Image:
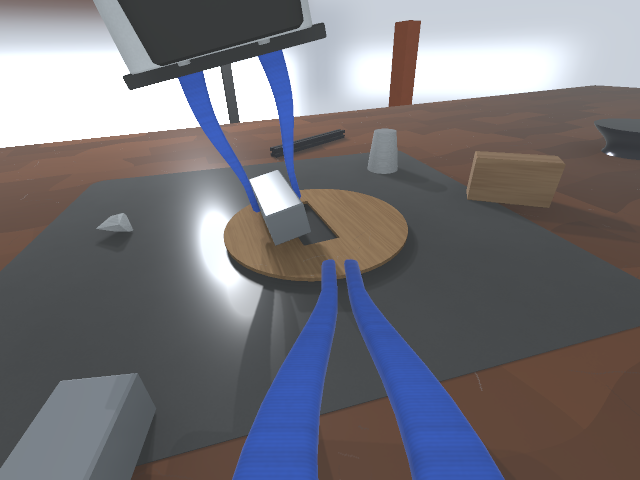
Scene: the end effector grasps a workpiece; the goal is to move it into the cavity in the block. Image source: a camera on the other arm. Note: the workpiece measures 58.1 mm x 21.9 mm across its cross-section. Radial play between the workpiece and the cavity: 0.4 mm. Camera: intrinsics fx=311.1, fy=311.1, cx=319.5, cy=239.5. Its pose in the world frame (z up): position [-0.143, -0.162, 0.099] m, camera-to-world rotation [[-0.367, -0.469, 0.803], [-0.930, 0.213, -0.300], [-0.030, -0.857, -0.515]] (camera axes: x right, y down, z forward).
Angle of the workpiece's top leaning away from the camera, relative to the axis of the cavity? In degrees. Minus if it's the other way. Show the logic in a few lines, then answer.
Lower end at [281, 217]
20 mm back along its center line: [272, 190]
If it were straight, that would be at [278, 188]
The difference has a component of 0.9 px toward the camera
At about 0.6 px/mm, that's 0.9 / 0.6 = 1.5 mm
Its top leans asin(1.5 / 20) = 4° that way, so its lower end points away from the camera
So: -4
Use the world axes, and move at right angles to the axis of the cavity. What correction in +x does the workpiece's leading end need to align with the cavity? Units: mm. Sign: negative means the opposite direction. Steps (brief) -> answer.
Move right ≈ 15.4 mm, along [-0.26, -0.96, 0.00]
Move away from the camera ≈ 0.9 mm, along [0.96, -0.26, 0.00]
x: 15.4 × -0.26 + 0.9 × 0.96 = -3.1 mm
So: -3.1
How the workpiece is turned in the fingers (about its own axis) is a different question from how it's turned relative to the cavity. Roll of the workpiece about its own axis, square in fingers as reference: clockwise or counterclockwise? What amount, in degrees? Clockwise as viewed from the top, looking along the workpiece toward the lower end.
Counterclockwise, 8 degrees
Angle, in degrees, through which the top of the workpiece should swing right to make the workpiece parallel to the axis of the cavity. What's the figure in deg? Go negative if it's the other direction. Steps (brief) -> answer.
Lower end at [281, 217]
20 mm back along its center line: [272, 190]
If it were straight, that would be at [278, 188]
The difference has a component of 6.2 px left
At about 1.65 px/mm, that's 6.2 / 1.65 = 3.8 mm
Its top leans asin(3.8 / 20) = 11° that way, so its lower end points right
So: +11
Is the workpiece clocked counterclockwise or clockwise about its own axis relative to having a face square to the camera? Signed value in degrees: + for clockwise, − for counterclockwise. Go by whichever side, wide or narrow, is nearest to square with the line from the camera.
-5
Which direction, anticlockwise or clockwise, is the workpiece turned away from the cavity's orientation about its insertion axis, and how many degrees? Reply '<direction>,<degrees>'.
clockwise,2
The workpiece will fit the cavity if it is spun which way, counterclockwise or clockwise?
counterclockwise
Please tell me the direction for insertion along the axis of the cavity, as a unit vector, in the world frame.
[0.00, 0.00, -1.00]
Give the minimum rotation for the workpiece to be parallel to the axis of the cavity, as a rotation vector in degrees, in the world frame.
[12, 1, 0]
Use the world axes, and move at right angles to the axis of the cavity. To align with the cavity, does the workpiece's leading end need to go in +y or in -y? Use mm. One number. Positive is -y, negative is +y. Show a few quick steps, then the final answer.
Move right ≈ 15.4 mm, along [-0.26, -0.96, 0.00]
Move away from the camera ≈ 0.9 mm, along [0.96, -0.26, 0.00]
y: 15.4 × -0.96 + 0.9 × -0.26 = -15.0 mm
So: +15.0
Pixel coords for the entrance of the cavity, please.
[305, 220]
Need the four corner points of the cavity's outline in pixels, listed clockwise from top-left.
[277, 206], [306, 200], [340, 237], [303, 245]
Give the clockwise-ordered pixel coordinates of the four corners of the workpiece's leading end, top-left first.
[258, 204], [285, 195], [309, 232], [276, 245]
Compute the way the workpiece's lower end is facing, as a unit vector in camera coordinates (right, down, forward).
[0.21, 0.79, 0.58]
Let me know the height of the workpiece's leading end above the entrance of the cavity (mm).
4.1 mm
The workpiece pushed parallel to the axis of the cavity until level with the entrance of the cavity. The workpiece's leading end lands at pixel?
[282, 222]
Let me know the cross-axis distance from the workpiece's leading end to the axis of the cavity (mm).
15.4 mm
